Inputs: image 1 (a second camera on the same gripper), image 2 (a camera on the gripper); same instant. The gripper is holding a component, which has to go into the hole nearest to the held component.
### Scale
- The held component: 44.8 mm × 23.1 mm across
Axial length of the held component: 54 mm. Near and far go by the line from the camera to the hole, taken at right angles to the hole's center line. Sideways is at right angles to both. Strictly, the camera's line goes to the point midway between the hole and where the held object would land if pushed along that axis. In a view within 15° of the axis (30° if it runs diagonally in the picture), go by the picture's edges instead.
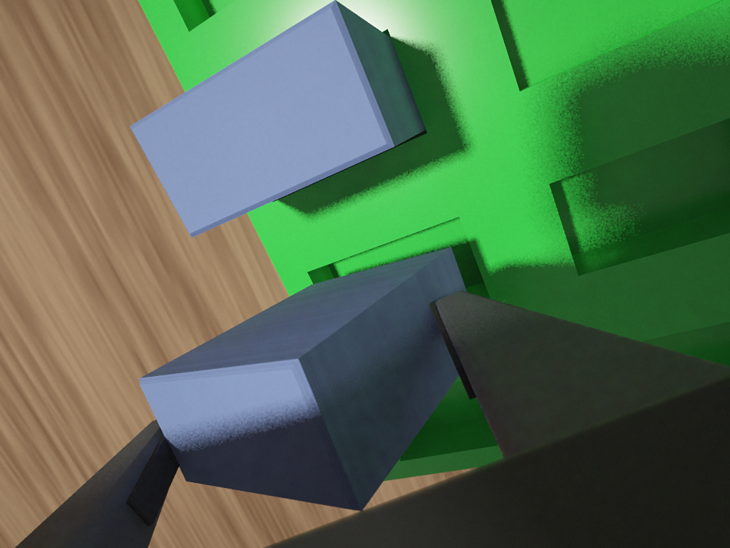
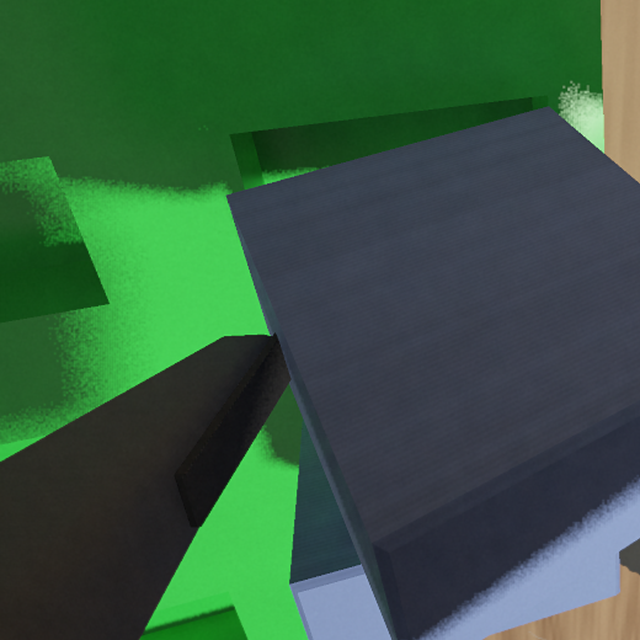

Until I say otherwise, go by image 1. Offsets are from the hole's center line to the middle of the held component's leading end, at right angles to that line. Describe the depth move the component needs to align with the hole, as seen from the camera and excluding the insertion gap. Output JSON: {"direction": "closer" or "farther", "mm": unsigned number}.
{"direction": "closer", "mm": 1.2}
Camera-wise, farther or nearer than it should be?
Farther
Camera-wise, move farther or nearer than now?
Nearer
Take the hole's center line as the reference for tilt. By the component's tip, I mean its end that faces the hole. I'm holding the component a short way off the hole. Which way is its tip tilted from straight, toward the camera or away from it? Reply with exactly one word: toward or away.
toward
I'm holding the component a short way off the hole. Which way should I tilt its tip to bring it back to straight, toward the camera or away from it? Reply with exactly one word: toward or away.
away
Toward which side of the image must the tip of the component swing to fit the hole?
Left
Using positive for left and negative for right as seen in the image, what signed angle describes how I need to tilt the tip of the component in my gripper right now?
17°
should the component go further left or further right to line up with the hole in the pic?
further left
